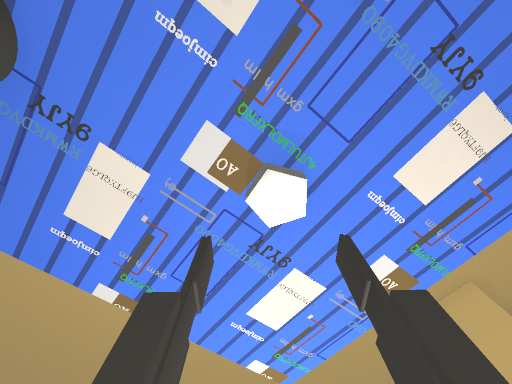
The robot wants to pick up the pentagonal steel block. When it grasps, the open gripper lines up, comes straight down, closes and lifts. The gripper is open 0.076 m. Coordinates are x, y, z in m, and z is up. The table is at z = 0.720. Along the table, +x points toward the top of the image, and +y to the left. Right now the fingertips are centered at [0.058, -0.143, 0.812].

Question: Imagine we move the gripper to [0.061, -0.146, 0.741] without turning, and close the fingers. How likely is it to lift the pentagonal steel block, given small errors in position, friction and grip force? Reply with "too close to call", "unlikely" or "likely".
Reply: too close to call

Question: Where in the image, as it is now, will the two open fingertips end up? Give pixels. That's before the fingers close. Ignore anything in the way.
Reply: [230, 197] and [315, 196]

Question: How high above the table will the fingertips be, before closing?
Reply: 0.021 m

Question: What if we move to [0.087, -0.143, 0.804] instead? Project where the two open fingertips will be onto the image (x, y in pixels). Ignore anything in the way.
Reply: [211, 200] and [339, 198]

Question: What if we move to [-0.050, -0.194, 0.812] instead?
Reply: [287, 360] and [383, 360]

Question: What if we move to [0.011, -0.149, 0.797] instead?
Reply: [229, 287] and [329, 286]

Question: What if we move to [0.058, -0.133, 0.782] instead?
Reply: [207, 223] and [311, 222]

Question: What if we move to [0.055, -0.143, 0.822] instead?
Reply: [210, 264] and [342, 263]

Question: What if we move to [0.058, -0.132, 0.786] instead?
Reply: [204, 226] and [310, 225]

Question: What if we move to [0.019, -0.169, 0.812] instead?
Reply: [256, 296] and [368, 294]

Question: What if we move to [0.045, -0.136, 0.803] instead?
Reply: [206, 256] and [319, 255]
